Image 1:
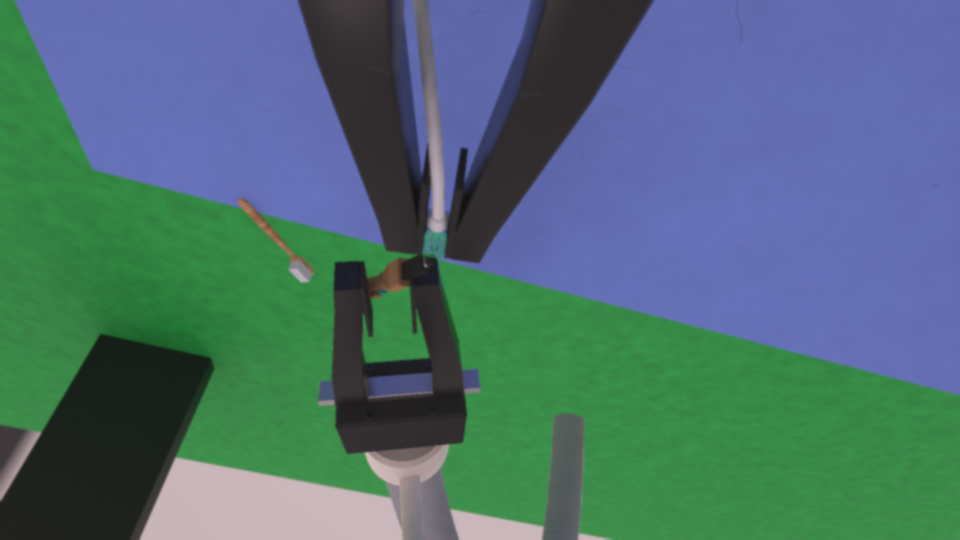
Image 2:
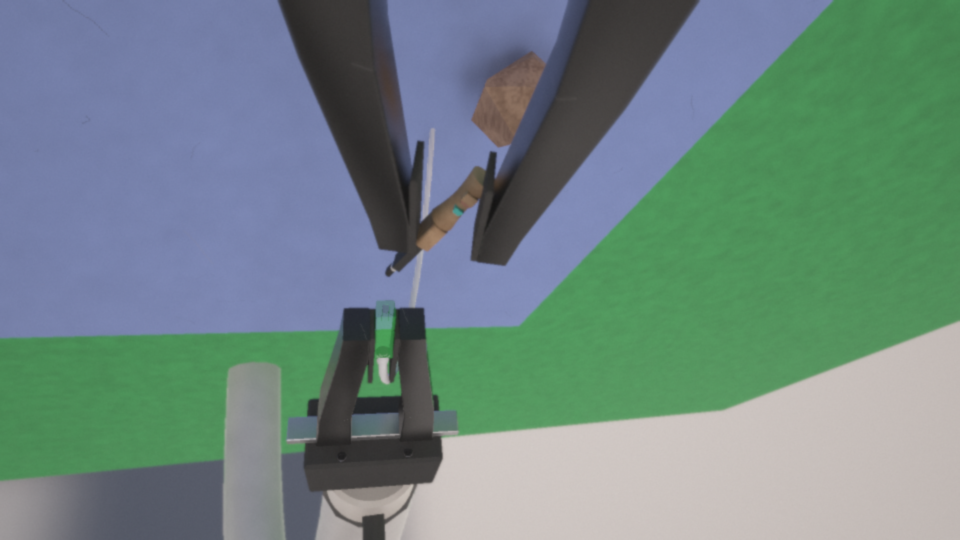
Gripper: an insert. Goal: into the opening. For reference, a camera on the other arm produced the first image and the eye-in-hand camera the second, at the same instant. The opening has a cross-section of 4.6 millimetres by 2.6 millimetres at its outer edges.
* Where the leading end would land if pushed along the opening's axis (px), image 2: (385, 308)
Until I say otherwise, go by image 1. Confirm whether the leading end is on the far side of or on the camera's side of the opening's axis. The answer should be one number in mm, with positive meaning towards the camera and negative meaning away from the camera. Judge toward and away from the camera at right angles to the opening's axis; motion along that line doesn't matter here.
+0.1
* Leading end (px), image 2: (388, 272)
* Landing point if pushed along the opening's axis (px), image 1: (434, 245)
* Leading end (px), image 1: (432, 258)
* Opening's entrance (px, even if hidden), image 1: (434, 245)
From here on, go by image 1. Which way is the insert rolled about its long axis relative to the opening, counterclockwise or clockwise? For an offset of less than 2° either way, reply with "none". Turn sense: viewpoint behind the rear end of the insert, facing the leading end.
Clockwise
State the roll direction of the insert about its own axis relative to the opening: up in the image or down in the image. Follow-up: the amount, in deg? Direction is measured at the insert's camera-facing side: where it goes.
Down, 11°
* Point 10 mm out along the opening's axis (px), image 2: (387, 288)
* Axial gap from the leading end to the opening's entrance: 17.6 mm
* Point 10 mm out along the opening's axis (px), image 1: (433, 252)
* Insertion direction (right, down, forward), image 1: [0.12, -0.23, -0.97]
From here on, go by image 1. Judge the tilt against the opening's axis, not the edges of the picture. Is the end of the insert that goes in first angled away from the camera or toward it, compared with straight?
away
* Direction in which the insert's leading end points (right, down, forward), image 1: [0.62, -0.24, -0.75]
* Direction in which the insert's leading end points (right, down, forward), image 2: [-0.65, 0.56, 0.52]
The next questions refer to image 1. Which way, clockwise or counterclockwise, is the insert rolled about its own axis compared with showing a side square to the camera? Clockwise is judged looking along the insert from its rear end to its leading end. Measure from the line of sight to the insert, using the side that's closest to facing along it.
Counterclockwise
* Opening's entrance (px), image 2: (385, 308)
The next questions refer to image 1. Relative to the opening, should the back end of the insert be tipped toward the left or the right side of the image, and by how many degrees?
Toward the right side, 31 degrees
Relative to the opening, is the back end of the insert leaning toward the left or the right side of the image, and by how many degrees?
Toward the left side, 31 degrees
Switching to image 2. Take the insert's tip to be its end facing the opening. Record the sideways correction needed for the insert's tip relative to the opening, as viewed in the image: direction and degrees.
Right, 31°
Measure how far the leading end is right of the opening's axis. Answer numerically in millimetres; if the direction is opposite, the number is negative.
0.0
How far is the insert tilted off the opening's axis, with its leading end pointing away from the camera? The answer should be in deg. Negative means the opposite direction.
+5
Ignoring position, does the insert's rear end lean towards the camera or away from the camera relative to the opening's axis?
Towards
